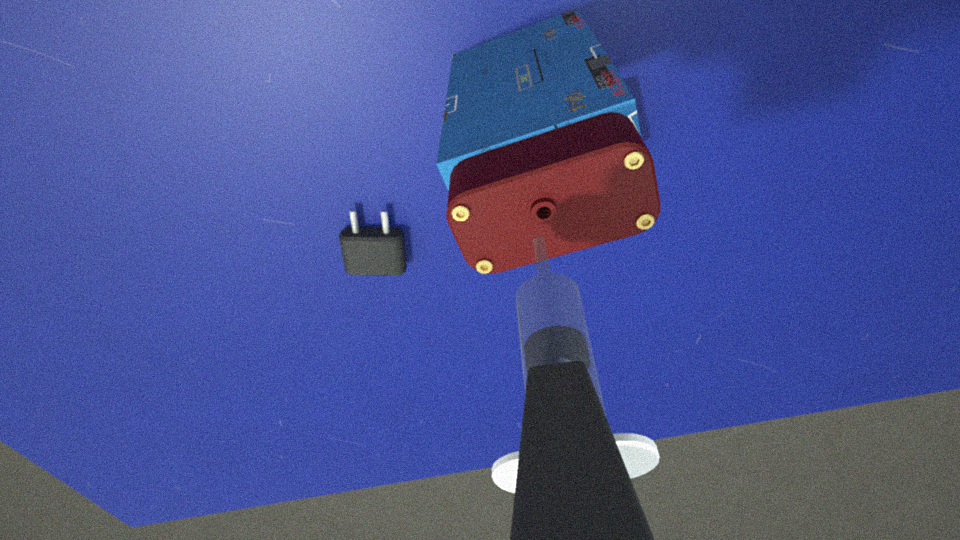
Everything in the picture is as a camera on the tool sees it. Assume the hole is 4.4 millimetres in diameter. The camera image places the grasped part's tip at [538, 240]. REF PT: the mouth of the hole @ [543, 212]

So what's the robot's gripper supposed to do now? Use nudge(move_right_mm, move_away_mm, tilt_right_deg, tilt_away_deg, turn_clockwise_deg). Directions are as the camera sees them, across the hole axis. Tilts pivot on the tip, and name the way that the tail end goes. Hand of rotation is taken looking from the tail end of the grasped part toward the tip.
nudge(2.7, -4.7, 0, -7, 0)

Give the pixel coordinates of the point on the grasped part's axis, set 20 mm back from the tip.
[546, 290]

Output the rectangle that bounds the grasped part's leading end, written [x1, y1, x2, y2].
[533, 236, 543, 243]

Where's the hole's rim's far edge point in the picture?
[544, 219]

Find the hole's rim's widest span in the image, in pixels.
15

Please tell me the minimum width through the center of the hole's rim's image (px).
13

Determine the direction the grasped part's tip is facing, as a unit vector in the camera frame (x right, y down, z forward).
[-0.03, -0.71, 0.70]

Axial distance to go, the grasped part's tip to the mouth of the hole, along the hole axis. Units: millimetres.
6.7 mm

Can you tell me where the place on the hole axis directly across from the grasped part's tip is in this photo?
[546, 225]

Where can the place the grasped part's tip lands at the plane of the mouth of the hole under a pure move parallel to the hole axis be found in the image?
[536, 227]
